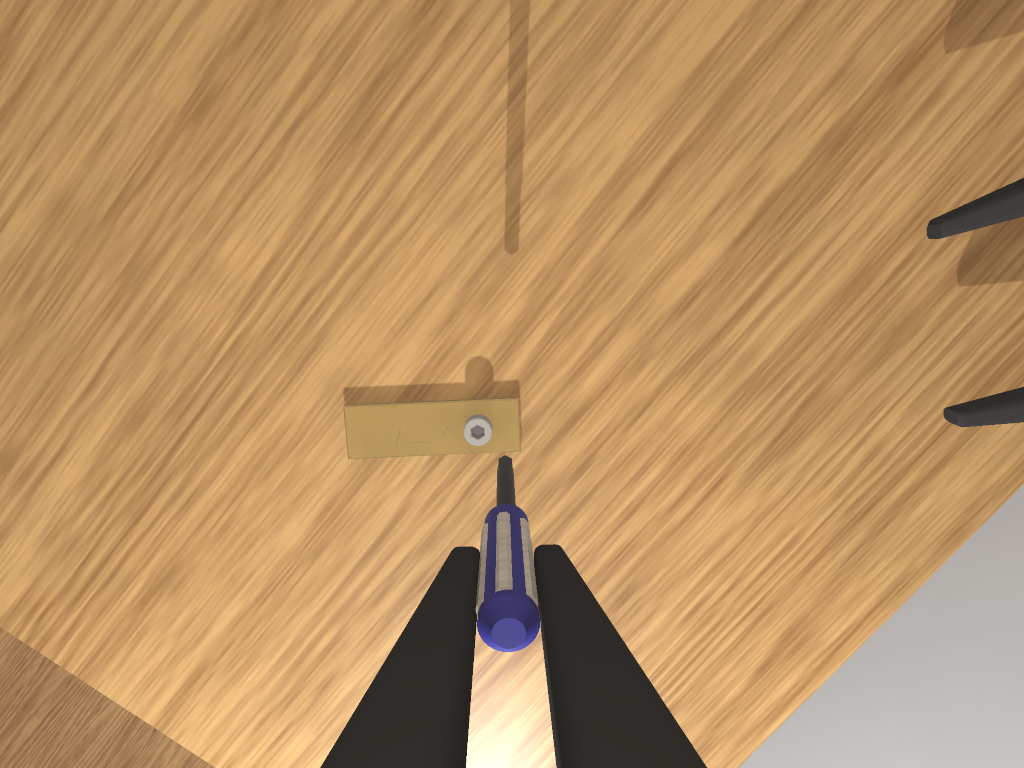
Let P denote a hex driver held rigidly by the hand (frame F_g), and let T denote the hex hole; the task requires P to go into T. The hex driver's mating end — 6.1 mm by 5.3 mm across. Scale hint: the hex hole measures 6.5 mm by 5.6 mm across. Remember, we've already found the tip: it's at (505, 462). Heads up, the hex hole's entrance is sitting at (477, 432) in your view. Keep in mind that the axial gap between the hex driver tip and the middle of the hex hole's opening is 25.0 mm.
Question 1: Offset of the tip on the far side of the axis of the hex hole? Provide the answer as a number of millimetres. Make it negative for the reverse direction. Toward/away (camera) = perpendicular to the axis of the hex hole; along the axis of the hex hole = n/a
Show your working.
Tip at (505, 462), hex hole at (477, 432)
Gap along the axis ≈ 25.0 mm
Pushed straight in, it lands at (504, 444)
Its miss has a component of 10.5 px away from the camera
Scale that way ≈ 2.21 px/mm
Offset = 10.5 / 2.21 = 4.8 mm
Answer: +4.8
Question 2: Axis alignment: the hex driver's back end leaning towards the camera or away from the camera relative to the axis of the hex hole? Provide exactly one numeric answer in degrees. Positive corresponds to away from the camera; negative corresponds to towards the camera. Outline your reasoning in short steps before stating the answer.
If it were straight, the hex driver would be seen about 18° from end-on
It's seen about 19° from end-on
Its back end leans 19 - 18 = 1° away from the camera, so its tip points towards the camera
Answer: +1
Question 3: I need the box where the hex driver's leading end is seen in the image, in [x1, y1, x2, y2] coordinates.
[498, 455, 512, 469]
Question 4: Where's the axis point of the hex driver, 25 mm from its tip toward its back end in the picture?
(505, 485)
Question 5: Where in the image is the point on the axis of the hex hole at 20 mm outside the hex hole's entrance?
(475, 444)
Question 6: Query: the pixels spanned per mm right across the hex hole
2.3
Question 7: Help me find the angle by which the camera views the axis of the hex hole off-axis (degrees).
15
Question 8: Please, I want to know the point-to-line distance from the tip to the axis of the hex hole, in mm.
13.2
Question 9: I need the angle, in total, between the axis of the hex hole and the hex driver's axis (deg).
1
